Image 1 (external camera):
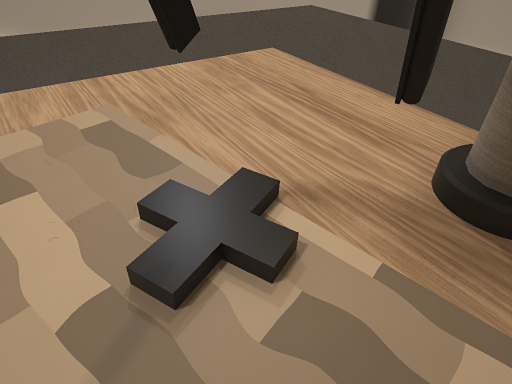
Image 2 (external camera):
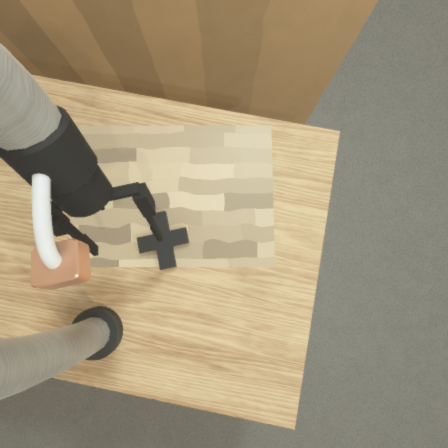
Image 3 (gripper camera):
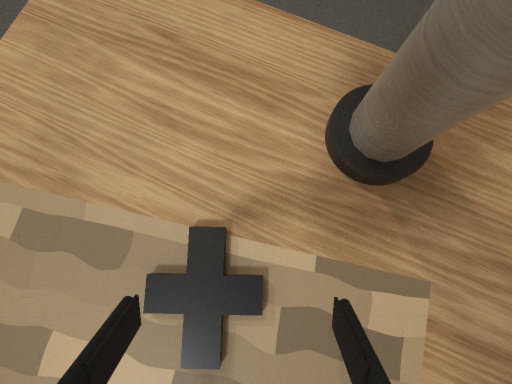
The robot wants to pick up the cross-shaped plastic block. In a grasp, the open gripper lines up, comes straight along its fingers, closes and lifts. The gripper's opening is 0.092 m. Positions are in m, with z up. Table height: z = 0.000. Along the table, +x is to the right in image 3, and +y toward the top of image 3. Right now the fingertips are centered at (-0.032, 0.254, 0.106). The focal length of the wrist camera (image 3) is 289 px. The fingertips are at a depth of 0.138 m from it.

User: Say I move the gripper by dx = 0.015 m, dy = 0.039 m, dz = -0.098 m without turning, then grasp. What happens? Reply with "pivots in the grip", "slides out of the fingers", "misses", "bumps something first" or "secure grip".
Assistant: bumps something first

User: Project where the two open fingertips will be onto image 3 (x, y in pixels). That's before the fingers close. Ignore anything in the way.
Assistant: (208, 236) and (318, 238)

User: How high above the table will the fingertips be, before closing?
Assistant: 0.008 m

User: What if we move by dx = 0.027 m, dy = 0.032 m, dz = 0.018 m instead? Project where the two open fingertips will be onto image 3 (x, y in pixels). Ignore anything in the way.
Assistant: (190, 240) and (401, 242)

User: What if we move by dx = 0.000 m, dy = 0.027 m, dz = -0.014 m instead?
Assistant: (154, 252) and (323, 254)

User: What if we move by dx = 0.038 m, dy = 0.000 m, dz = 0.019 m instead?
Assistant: (213, 318) and (437, 321)
